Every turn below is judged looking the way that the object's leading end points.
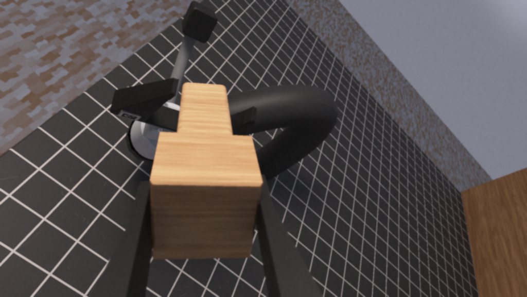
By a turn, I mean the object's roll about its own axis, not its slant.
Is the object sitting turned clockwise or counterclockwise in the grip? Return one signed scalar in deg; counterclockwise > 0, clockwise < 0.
-6
